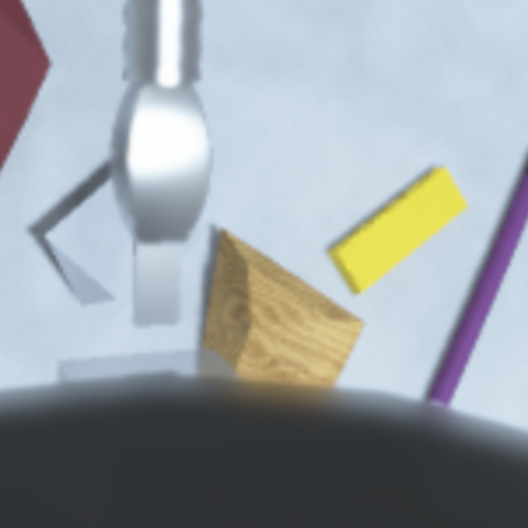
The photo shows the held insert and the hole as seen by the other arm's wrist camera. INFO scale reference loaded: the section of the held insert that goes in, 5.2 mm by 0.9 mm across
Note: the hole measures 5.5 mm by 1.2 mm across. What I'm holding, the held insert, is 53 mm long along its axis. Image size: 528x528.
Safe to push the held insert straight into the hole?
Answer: Yes. It's lined up and straight, so slide it straight in.
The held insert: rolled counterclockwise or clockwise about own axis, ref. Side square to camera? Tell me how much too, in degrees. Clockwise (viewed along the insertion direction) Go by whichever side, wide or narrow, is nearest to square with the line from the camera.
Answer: Unclear from this view: probably between 2.0 deg clockwise and 33.0 deg counterclockwise. A closer look or another angle would help.
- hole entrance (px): (154, 375)
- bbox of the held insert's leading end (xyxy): [131, 321, 179, 327]
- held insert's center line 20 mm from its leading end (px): (160, 146)
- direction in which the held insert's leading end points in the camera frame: [-0.02, 0.88, 0.48]
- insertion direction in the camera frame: [-0.02, 0.88, 0.48]
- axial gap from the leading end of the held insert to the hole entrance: 6 mm
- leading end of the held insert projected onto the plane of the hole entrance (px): (154, 375)
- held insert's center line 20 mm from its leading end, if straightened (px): (159, 146)
